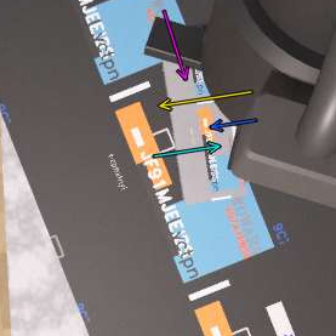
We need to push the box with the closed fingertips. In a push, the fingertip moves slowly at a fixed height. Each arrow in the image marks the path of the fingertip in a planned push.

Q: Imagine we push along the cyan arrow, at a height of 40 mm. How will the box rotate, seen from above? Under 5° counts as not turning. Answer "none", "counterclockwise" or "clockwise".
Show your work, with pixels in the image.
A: The push goes from [153, 156] to [219, 146].
In the image, it goes mostly right.
The center of mass is at [202, 127].
The push's line passes below the center of mass.
Pushing right, below the center of mass, turns it counterclockwise.
Answer: counterclockwise
